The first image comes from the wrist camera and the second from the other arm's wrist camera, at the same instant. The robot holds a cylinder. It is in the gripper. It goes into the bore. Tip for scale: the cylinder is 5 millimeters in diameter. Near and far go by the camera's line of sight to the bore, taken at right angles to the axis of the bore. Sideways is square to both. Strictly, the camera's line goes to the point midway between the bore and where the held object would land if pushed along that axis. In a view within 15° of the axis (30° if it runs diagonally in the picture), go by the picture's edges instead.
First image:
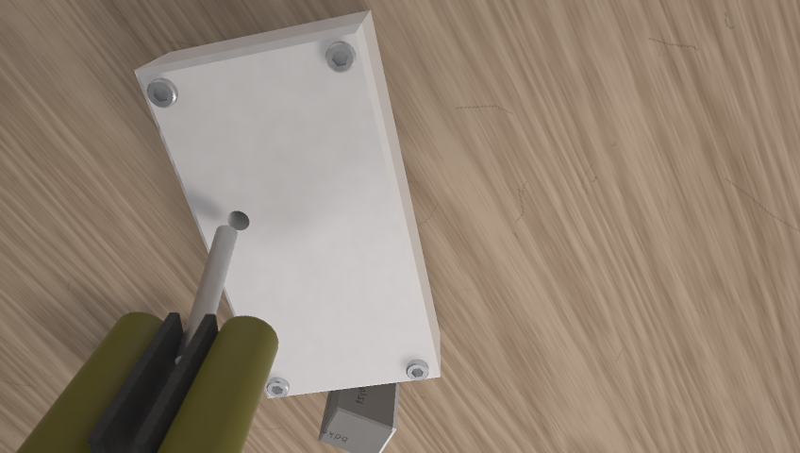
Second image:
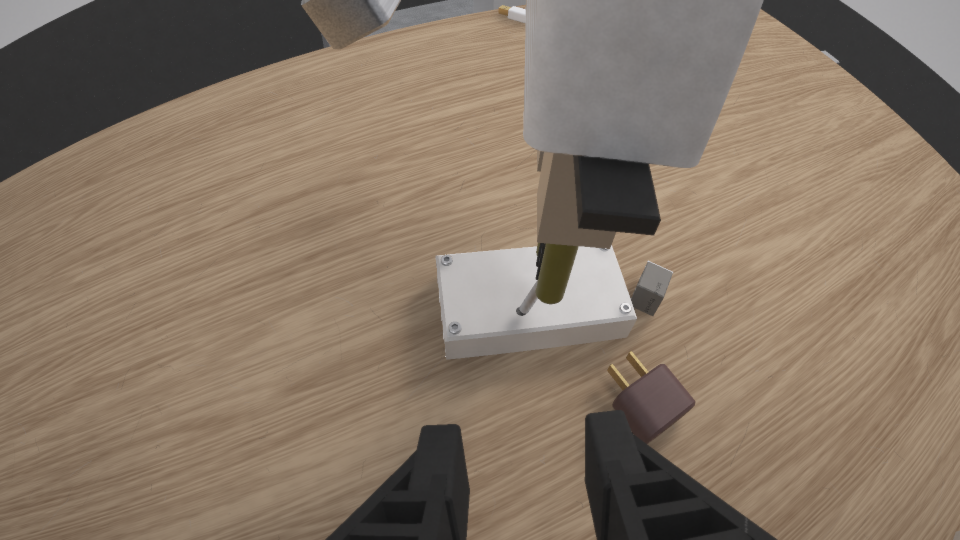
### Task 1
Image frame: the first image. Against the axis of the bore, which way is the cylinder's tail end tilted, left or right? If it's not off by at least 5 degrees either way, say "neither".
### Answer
Right
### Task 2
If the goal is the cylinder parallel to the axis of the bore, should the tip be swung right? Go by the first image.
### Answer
Yes
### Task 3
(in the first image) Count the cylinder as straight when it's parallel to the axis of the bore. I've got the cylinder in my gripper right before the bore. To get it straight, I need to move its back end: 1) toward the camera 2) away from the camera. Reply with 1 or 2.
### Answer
1
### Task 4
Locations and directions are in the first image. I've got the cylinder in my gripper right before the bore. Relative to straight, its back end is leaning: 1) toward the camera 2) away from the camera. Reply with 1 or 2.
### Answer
2
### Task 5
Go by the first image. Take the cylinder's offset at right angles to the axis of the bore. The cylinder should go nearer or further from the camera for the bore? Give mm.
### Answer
Nearer, 1.6 mm.
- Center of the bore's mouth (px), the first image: (238, 220)
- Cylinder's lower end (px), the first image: (226, 232)
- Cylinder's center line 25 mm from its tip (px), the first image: (201, 317)
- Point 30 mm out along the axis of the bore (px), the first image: (193, 290)
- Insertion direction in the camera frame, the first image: [0.05, -0.46, 0.88]
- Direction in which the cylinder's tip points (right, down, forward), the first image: [-0.01, -0.69, 0.73]
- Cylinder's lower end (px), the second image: (524, 309)
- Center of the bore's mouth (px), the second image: (521, 311)
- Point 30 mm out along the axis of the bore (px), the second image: (527, 275)
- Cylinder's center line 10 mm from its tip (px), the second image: (532, 297)
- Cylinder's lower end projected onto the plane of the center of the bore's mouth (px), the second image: (523, 314)
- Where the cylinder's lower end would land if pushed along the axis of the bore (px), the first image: (232, 223)
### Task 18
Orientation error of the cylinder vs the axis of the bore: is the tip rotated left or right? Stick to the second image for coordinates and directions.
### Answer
Left
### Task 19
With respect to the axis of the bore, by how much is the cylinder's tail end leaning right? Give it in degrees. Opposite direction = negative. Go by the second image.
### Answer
15
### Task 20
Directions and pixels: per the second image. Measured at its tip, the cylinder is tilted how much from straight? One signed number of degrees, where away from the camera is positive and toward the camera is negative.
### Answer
-6°
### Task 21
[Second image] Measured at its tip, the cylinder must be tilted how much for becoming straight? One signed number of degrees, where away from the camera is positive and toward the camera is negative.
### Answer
+6°
